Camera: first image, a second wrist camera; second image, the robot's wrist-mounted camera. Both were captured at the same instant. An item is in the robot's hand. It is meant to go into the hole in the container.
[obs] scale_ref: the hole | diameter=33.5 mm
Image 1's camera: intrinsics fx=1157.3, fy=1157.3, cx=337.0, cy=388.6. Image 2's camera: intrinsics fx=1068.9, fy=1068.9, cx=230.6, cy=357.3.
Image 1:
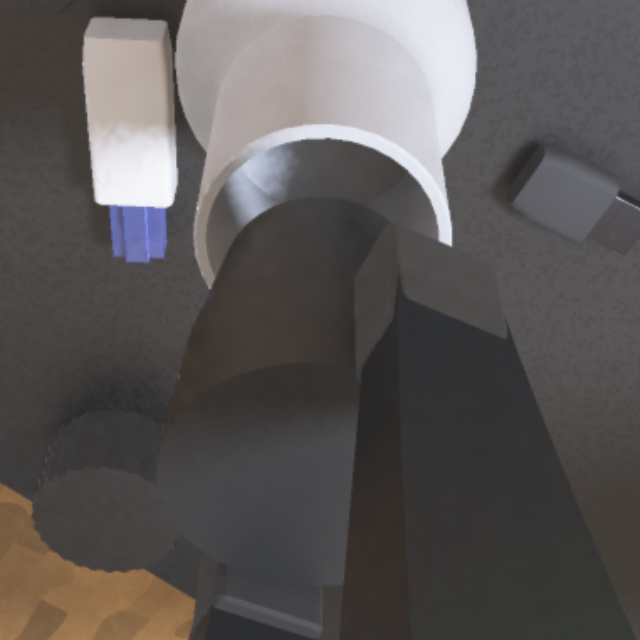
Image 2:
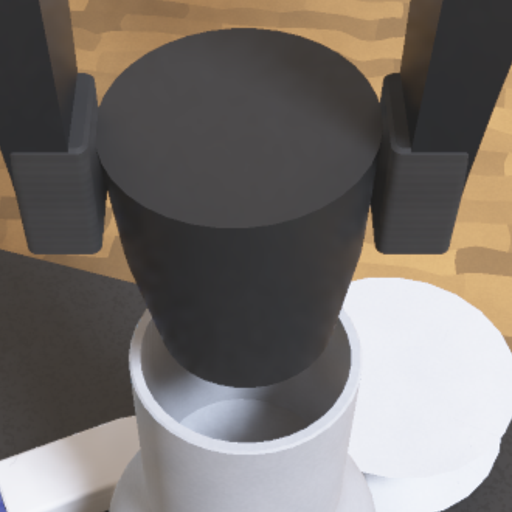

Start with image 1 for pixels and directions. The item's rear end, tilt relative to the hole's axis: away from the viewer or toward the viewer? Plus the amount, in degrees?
2° away

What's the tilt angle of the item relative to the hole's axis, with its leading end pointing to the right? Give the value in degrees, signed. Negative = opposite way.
0
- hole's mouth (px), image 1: x=322, y=245
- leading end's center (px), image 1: x=321, y=281
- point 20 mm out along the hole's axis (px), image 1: x=321, y=325
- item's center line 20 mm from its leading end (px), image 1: x=317, y=375
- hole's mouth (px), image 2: x=245, y=352
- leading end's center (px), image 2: x=246, y=314
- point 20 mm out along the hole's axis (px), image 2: x=247, y=270
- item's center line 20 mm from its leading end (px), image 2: x=242, y=225
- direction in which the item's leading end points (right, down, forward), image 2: [0.04, 0.57, 0.82]
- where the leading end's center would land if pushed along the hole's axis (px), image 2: x=245, y=351
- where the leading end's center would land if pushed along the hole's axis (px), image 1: x=321, y=244
